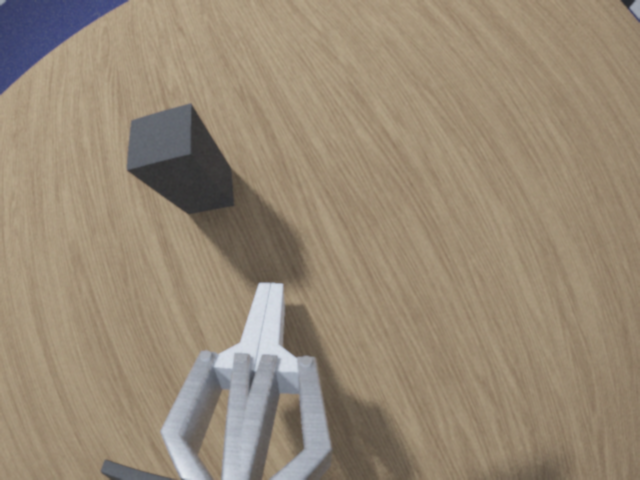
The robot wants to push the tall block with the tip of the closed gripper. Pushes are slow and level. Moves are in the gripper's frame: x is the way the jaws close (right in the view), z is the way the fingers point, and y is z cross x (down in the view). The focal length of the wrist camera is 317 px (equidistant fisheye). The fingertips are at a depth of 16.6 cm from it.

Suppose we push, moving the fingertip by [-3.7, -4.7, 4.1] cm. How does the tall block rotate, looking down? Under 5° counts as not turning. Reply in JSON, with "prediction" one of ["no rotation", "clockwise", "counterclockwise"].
{"prediction": "counterclockwise"}
